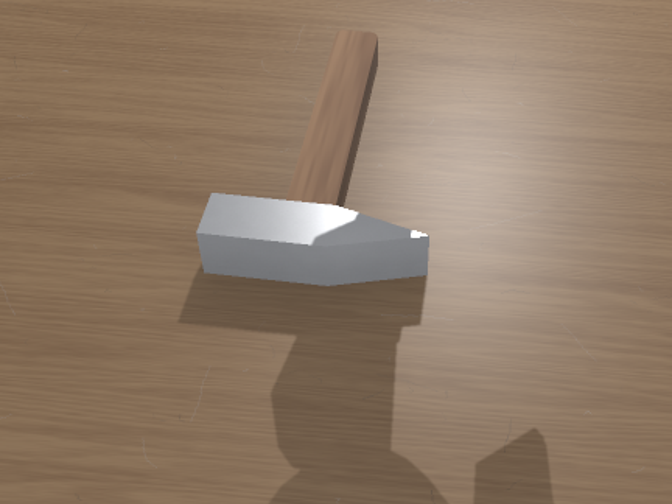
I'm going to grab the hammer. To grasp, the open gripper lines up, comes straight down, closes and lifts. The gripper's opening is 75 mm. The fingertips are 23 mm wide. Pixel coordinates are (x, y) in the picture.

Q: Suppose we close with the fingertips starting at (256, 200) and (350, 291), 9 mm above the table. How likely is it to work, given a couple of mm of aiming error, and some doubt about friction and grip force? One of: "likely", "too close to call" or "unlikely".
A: too close to call
